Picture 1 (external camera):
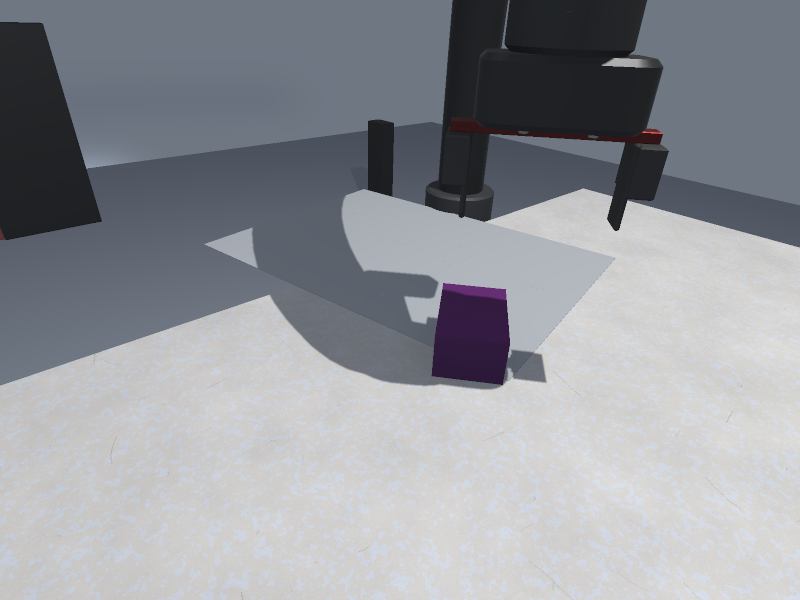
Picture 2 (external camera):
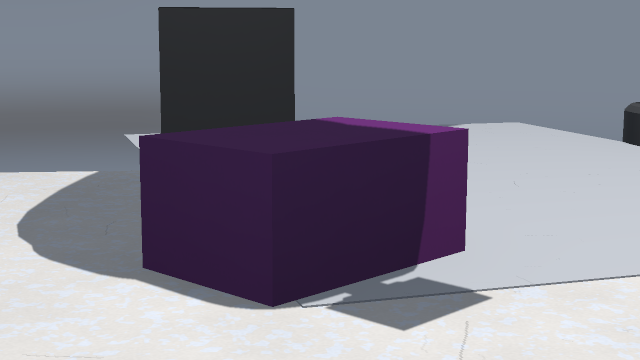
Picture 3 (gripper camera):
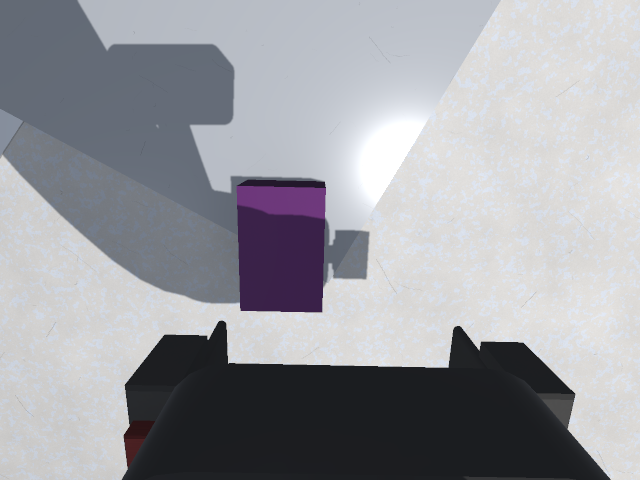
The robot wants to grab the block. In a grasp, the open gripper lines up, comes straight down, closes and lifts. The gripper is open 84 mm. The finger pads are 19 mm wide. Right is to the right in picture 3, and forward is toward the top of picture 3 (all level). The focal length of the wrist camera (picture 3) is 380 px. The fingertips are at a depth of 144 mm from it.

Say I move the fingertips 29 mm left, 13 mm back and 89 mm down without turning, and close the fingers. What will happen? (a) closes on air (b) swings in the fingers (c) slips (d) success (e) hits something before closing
d

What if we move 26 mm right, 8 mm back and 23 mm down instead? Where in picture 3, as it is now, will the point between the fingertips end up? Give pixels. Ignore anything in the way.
(395, 335)

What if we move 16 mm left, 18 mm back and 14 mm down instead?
(300, 365)

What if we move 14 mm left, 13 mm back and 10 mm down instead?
(304, 361)

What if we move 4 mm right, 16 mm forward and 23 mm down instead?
(347, 282)
